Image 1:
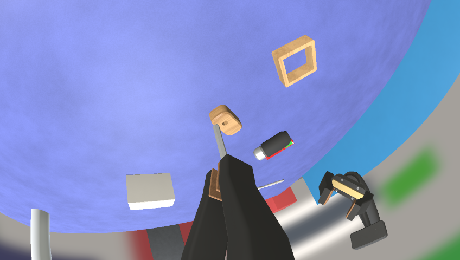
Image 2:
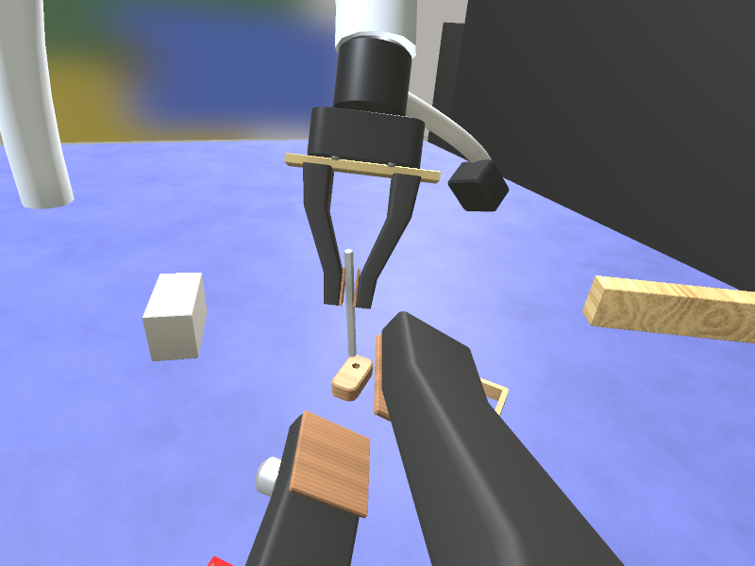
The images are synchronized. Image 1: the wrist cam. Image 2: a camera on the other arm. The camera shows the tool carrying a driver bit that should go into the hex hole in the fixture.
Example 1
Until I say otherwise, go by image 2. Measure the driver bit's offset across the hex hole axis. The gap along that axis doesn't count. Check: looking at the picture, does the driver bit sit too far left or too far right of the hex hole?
Too far left

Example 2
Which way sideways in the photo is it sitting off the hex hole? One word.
left

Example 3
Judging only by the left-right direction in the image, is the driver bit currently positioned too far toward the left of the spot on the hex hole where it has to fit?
Yes

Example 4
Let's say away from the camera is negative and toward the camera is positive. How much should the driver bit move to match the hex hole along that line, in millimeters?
+8.6 mm

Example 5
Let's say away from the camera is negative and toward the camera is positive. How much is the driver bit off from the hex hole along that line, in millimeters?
-8.6 mm

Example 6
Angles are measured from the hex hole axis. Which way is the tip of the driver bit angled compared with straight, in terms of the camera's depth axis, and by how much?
Toward the camera, 2°

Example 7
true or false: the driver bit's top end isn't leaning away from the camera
false

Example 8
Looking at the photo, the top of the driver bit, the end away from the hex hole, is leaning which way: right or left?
left

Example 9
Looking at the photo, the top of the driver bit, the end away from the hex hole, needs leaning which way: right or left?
right

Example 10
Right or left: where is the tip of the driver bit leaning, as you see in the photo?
right
